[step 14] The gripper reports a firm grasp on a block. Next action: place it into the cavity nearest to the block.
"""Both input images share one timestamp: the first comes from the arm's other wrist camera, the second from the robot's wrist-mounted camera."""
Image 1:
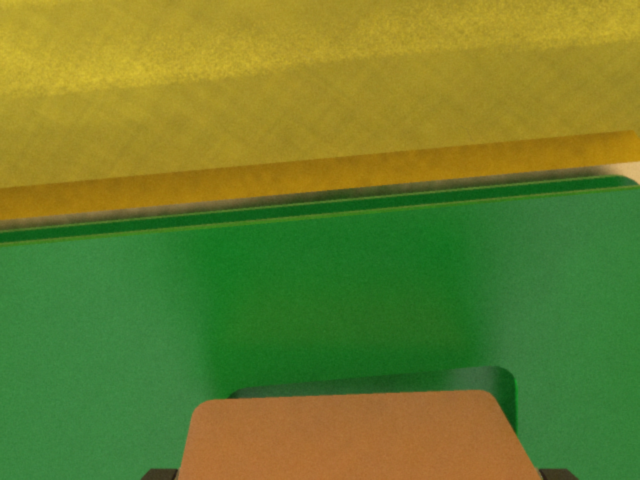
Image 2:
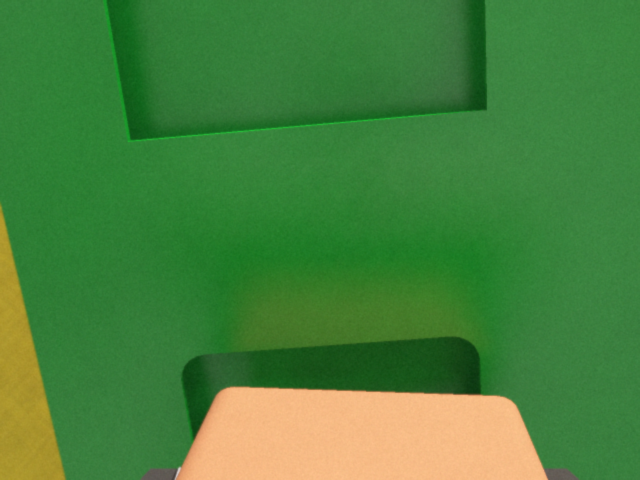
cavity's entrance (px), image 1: (372, 434)
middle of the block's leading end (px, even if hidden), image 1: (346, 447)
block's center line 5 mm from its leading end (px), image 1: (348, 463)
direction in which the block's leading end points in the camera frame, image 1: [-0.07, -0.33, 0.94]
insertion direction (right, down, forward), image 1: [-0.02, -0.30, 0.95]
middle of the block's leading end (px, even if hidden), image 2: (363, 447)
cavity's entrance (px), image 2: (332, 405)
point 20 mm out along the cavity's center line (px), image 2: (331, 462)
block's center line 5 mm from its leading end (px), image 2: (362, 461)
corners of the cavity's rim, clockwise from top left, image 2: (176, 356), (479, 334), (482, 452), (196, 471)
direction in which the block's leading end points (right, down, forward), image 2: [0.07, -0.26, 0.96]
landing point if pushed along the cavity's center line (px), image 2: (361, 420)
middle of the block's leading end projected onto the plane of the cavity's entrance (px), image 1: (343, 419)

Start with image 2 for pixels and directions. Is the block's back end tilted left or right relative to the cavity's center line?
left

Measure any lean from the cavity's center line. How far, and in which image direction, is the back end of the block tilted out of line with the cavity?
2.8° to the left

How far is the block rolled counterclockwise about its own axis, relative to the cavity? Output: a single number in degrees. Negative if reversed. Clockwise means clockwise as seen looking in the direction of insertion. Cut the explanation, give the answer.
-5.1

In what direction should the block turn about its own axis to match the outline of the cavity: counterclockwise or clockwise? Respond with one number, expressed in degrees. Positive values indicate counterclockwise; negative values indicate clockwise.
5.1

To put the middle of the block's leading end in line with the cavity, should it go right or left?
left

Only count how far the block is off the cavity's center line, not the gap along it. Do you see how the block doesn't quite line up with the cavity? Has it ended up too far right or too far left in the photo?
It's ended up too far right.

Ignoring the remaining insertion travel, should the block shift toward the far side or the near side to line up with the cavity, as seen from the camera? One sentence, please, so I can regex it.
It should shift toward the near side.

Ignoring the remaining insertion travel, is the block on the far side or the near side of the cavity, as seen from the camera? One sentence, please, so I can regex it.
It is on the far side.

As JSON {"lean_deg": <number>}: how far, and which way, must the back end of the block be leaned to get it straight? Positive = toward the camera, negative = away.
{"lean_deg": -1.6}

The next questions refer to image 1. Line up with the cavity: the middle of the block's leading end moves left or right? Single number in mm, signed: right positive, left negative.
5.8
